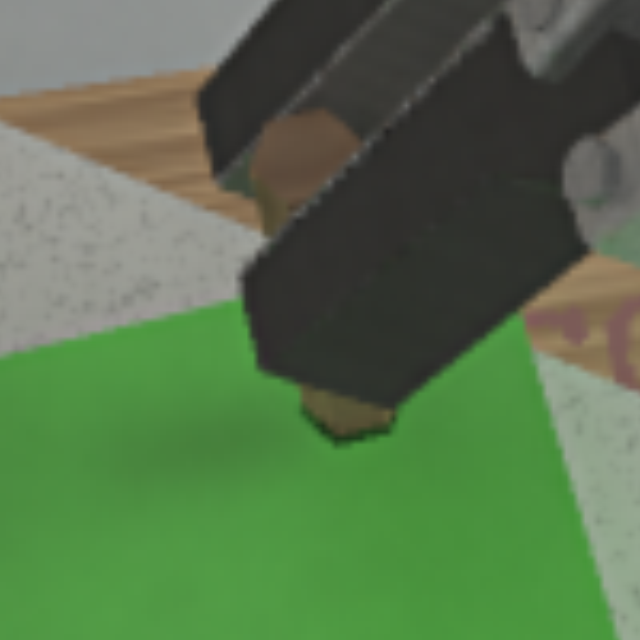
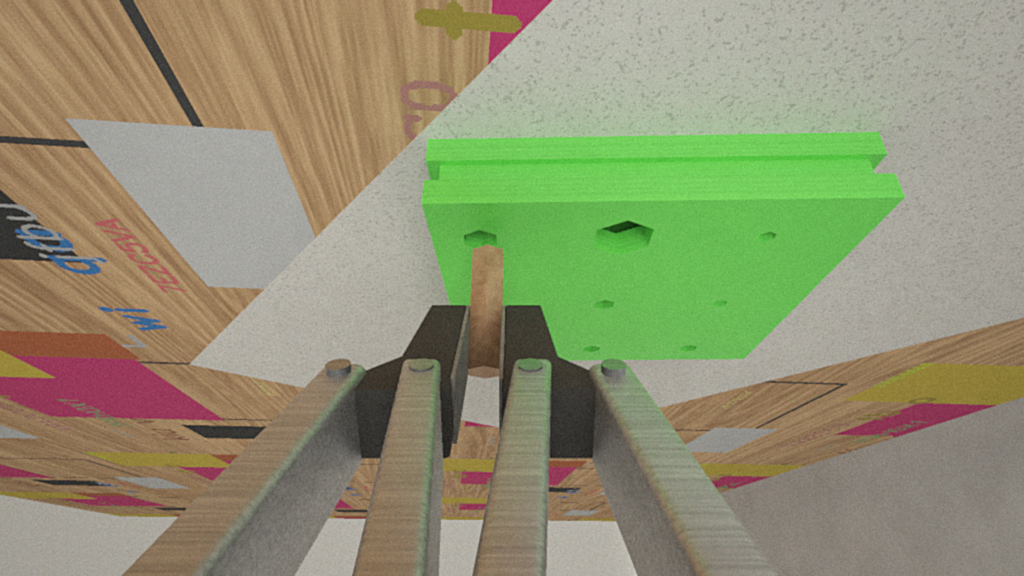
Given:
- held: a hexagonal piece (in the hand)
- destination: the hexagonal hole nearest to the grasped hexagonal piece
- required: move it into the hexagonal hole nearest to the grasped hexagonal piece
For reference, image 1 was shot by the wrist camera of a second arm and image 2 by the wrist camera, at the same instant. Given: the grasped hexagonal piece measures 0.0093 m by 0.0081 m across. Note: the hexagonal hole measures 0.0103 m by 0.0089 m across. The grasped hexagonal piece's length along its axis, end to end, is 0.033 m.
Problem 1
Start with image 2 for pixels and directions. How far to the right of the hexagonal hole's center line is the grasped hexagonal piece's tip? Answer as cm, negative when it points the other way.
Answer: +0.2
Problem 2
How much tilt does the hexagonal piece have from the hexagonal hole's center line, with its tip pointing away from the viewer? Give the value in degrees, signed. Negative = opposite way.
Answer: 0
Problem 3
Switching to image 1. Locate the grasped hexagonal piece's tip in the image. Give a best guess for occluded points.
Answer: [353, 391]
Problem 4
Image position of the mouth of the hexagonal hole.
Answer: [352, 399]
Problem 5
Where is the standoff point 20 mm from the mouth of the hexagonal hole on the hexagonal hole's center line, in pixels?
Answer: [326, 268]
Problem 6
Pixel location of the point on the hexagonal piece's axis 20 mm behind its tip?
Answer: [326, 256]
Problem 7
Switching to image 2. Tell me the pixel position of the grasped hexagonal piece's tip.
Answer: [488, 253]
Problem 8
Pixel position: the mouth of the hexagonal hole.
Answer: [480, 240]
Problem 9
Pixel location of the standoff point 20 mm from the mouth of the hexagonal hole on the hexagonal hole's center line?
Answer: [478, 306]
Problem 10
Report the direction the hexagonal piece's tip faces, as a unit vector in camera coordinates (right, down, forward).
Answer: [0.00, -0.89, 0.46]
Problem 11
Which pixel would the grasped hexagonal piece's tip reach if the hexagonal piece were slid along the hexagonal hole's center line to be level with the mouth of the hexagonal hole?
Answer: [488, 239]
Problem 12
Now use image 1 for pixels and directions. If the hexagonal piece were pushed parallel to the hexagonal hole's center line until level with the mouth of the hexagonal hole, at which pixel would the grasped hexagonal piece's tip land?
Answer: [358, 418]
